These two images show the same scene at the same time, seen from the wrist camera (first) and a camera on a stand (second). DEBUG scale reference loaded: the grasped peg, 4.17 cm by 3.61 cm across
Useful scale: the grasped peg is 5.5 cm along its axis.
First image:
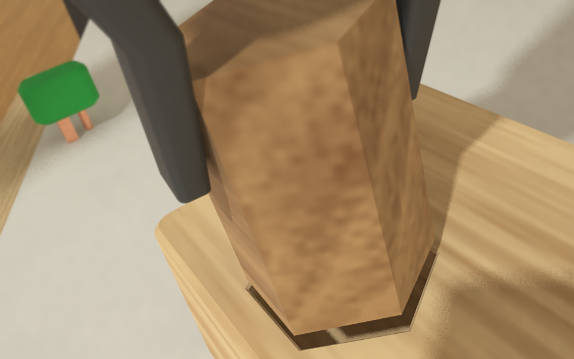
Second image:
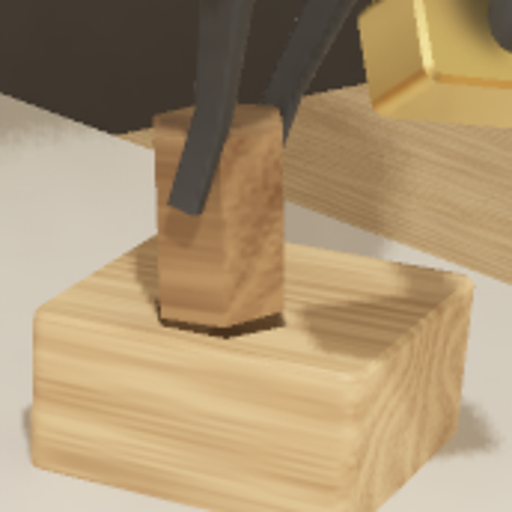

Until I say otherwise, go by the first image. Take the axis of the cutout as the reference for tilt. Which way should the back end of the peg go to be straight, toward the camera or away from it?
Toward the camera, by 2°.

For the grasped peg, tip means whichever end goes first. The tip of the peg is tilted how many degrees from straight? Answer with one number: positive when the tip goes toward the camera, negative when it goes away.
+2°

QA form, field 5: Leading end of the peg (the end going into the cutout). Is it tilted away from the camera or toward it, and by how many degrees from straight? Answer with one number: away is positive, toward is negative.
-2°

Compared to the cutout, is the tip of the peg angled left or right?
Right.

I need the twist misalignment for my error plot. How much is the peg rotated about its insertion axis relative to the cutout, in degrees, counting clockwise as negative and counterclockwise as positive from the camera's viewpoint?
-2°
